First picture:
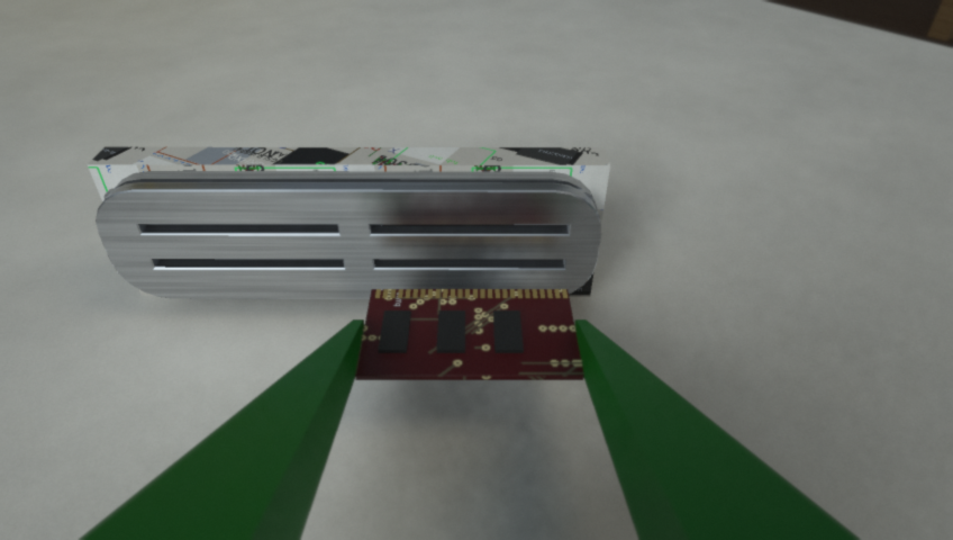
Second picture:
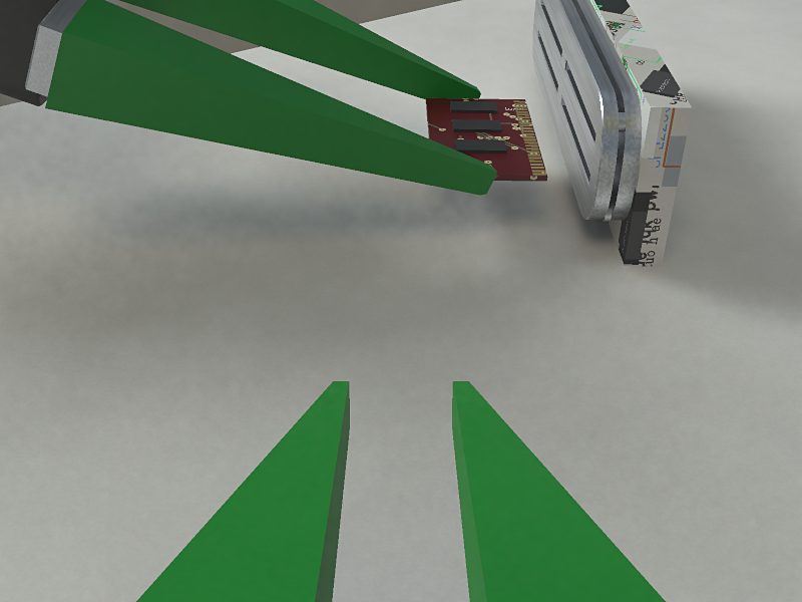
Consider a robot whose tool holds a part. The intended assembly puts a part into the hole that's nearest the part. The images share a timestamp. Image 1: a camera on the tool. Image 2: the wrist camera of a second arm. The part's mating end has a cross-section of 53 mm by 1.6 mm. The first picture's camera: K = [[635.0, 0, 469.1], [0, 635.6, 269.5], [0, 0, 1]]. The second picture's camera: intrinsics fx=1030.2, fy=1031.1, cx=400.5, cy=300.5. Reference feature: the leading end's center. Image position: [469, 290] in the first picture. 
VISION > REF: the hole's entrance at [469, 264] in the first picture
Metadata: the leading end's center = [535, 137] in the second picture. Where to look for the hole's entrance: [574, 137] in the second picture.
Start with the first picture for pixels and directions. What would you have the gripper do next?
It's lined up and straight, so push it straight in.
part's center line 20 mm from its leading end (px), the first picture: [469, 342]
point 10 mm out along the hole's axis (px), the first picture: [469, 286]
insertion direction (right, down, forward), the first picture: [0.00, -0.61, 0.79]
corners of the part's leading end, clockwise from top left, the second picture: [526, 100], [547, 174], [547, 180], [525, 105]
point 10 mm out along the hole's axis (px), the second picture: [540, 136]
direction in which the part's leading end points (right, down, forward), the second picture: [1.00, 0.01, 0.02]
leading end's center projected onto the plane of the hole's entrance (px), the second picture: [574, 138]
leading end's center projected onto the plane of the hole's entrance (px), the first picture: [469, 265]
